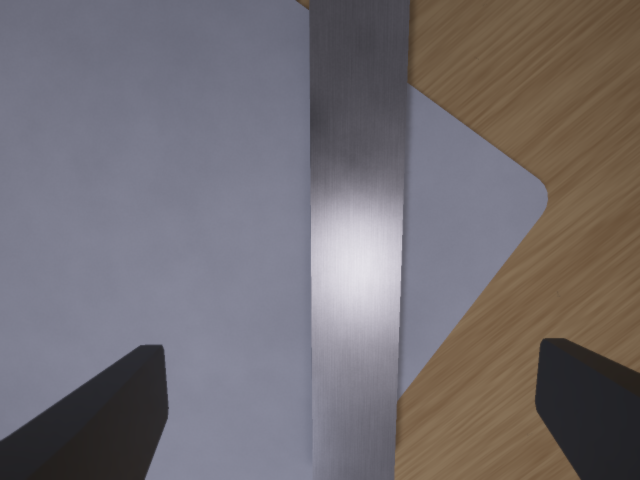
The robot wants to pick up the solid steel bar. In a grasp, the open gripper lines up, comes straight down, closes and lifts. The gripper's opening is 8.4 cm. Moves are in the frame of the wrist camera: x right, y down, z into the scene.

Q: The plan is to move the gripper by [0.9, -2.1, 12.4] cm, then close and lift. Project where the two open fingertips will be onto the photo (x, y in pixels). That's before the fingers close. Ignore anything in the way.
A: [266, 261] and [445, 259]

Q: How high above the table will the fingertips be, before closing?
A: 1.2 cm

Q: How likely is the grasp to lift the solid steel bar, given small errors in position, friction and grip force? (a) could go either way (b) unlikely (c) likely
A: a
